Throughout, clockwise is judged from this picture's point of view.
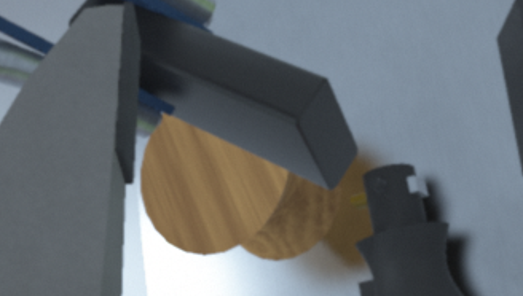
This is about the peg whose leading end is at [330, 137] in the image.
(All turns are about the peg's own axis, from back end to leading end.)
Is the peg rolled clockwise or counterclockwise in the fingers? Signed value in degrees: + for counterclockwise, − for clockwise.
-16.7
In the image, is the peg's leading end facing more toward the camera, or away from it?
Toward
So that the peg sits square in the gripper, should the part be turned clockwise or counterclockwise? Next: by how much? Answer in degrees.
Counterclockwise, 16.7 deg
